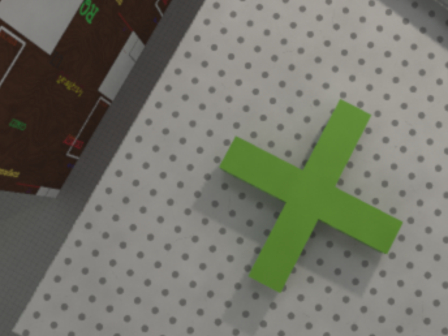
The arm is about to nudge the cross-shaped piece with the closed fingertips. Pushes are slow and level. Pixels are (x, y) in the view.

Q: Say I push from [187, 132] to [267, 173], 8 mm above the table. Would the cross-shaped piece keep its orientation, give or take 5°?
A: Yes.
